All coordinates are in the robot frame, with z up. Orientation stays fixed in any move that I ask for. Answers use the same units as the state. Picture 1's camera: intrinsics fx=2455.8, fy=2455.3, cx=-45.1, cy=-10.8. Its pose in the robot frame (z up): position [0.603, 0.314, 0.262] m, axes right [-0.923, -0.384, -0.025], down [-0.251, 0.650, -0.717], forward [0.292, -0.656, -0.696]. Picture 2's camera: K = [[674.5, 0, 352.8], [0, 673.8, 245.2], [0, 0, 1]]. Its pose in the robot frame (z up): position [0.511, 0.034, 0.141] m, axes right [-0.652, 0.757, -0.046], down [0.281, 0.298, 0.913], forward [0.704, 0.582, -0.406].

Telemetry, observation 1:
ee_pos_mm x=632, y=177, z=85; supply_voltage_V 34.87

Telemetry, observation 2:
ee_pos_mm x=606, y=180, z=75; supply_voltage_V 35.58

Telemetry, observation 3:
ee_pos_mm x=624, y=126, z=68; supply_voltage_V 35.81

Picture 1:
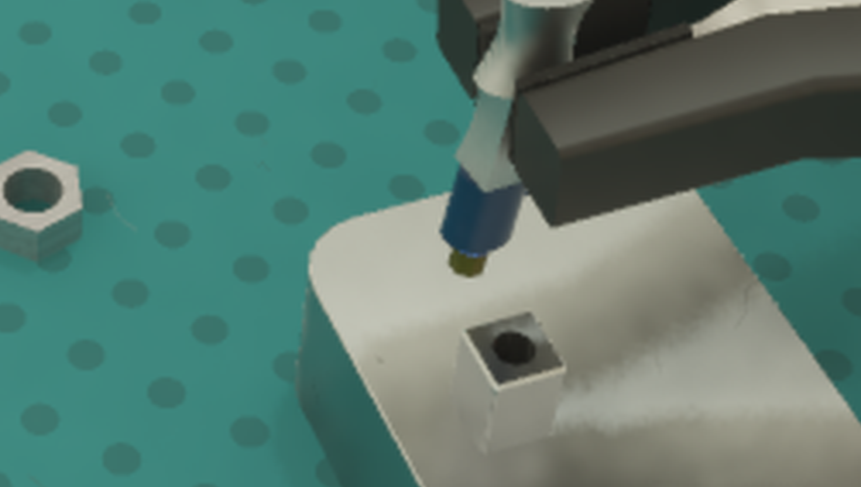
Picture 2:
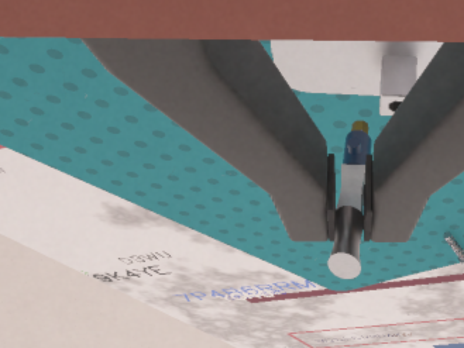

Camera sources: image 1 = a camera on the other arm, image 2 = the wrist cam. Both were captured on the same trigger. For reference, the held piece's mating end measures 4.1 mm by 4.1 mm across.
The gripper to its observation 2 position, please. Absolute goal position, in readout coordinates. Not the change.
x=606, y=180, z=75

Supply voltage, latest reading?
35.81 V
